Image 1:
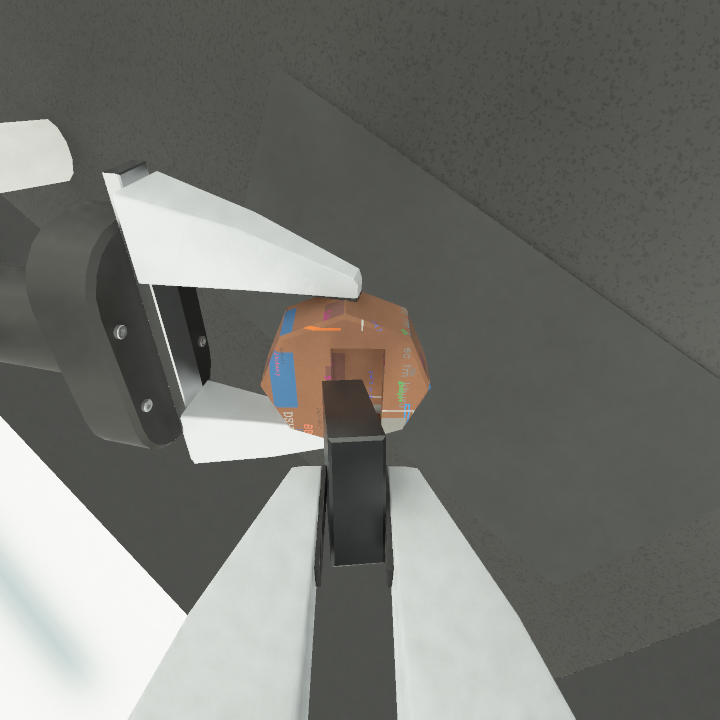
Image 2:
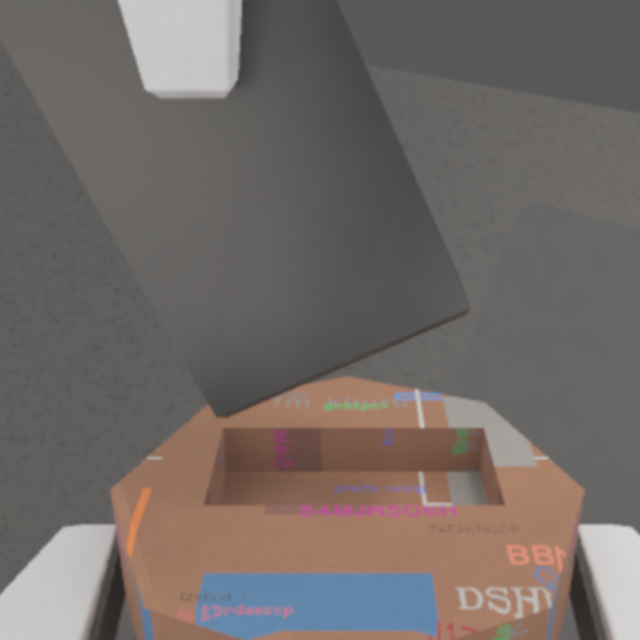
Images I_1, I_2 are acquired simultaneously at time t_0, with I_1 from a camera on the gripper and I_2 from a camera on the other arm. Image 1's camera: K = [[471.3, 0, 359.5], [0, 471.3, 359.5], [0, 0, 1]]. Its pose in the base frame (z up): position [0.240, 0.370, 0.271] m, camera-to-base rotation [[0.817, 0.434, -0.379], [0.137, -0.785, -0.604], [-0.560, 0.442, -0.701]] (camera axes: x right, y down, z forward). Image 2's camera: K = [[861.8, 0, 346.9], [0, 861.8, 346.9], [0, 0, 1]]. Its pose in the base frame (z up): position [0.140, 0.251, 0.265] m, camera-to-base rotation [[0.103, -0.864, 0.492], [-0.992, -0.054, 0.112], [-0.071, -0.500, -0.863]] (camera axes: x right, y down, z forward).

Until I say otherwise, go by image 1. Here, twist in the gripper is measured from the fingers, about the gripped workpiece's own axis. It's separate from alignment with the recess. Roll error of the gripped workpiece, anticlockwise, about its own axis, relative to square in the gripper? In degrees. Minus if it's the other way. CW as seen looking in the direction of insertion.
+1
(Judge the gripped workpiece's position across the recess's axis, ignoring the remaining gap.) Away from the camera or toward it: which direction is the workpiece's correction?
Away from the camera.
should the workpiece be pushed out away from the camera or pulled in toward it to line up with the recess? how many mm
pushed out away from the camera, 1.1 mm
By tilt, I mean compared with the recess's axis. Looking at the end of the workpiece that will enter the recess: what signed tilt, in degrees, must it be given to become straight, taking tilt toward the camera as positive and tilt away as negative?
25°
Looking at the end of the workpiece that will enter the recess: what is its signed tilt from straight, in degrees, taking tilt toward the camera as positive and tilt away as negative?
-25°
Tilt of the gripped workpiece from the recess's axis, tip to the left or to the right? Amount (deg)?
5° left
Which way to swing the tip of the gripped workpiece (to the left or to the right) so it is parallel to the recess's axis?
Right
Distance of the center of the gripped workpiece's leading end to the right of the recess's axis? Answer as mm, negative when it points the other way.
-4.6
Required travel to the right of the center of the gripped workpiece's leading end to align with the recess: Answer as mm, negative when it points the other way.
+4.6
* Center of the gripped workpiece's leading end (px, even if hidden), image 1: (342, 426)
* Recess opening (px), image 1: (357, 390)
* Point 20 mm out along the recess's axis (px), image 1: (357, 432)
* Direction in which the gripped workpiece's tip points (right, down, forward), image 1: [-0.10, -0.21, 0.97]
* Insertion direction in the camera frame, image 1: [0.00, -0.61, 0.79]
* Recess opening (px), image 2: (353, 463)
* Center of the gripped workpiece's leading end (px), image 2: (344, 350)
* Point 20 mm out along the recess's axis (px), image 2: (354, 322)
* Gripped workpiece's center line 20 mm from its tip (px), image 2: (265, 193)
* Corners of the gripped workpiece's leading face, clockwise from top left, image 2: (239, 381), (456, 286), (466, 314), (226, 418)
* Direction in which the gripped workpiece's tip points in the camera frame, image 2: [0.43, 0.85, 0.30]
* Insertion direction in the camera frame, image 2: [0.00, 0.90, 0.43]
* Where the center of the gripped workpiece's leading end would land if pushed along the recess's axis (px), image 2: (344, 484)
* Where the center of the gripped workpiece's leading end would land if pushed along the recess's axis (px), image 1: (344, 387)
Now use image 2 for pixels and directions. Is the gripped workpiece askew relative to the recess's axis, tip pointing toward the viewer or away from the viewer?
Toward
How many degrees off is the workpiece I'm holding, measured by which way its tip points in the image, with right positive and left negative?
25°
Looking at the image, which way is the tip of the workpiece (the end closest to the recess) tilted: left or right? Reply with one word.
right
